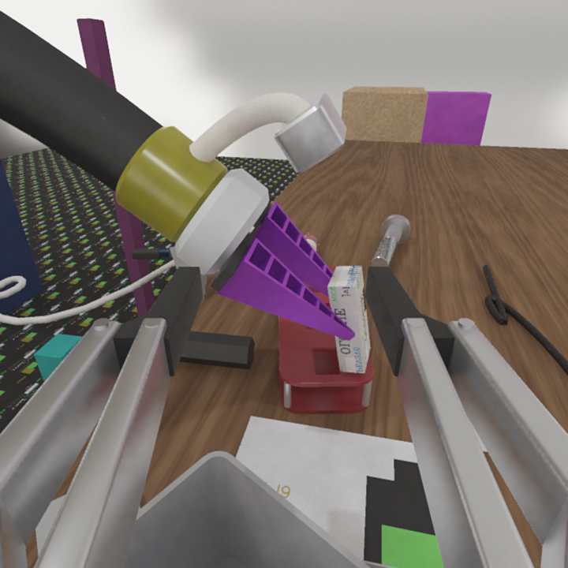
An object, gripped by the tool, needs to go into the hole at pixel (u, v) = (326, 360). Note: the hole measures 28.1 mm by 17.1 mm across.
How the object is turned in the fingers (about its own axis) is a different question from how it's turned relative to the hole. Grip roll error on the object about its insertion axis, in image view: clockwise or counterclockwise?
clockwise
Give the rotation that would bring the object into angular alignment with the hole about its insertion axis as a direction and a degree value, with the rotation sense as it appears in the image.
anticlockwise 19.3 deg
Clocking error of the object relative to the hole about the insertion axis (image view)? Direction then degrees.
CW 19.3 deg
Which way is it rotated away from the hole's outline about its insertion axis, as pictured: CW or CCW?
CW
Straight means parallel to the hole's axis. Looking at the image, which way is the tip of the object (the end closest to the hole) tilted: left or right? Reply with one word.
right
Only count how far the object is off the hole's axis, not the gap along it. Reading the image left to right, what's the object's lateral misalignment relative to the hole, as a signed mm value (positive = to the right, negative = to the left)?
+20.6 mm
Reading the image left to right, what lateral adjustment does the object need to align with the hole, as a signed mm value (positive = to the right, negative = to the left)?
-20.6 mm
